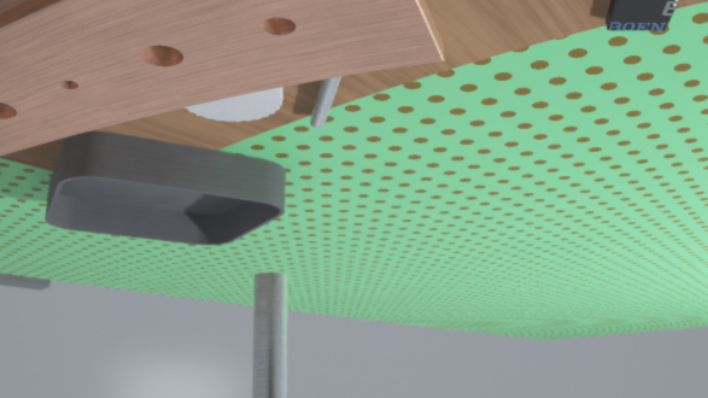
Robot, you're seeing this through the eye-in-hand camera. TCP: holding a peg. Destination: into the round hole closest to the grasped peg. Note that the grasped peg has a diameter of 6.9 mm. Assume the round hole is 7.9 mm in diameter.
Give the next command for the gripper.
It's lined up and straight, so guide it straight in.
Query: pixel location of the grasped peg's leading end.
x=271, y=275
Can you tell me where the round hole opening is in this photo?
x=278, y=26
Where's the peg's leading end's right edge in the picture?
x=288, y=275
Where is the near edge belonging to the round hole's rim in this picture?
x=279, y=17
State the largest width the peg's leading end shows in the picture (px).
34 px
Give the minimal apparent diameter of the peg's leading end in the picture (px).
6 px
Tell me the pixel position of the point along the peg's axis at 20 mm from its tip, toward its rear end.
x=269, y=373
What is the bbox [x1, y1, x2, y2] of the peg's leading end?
[254, 272, 287, 278]
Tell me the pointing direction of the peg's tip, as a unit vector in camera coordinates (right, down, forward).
[0.00, -0.99, 0.16]
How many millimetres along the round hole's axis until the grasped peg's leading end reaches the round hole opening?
59.0 mm
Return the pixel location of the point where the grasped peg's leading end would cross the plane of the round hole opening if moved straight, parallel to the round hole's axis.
x=280, y=26
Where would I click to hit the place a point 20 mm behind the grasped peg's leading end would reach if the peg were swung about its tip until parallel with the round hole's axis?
x=269, y=373
